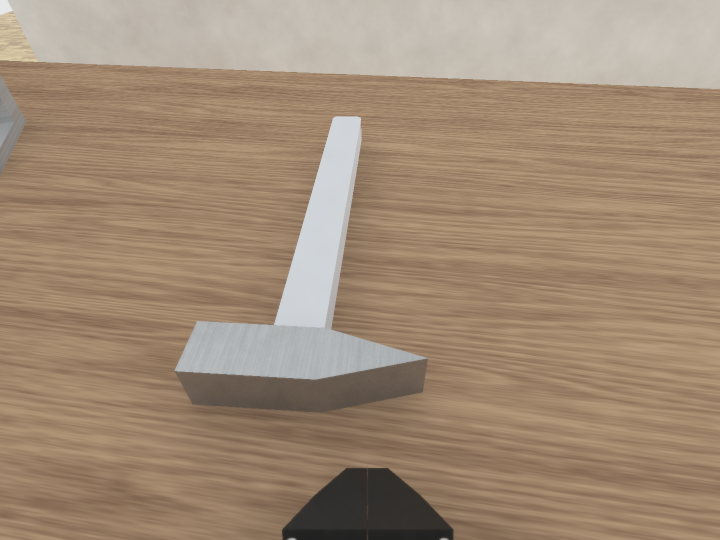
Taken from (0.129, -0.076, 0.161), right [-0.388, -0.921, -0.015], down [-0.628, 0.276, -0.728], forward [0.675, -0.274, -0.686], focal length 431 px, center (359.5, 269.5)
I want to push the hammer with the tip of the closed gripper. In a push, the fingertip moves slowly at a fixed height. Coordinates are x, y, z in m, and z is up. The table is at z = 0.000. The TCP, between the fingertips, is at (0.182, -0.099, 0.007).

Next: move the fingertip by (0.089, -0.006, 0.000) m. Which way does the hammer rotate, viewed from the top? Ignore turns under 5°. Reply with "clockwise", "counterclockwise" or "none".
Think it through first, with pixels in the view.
The push goes from (367, 479) to (306, 299).
In the view, it goes mostly up.
The center of mass is at (293, 338). Projected to the push's height, it's at (294, 344).
The push's line passes right of the center of mass.
Pushing up, right of the center of mass, turns it counterclockwise.
Answer: counterclockwise
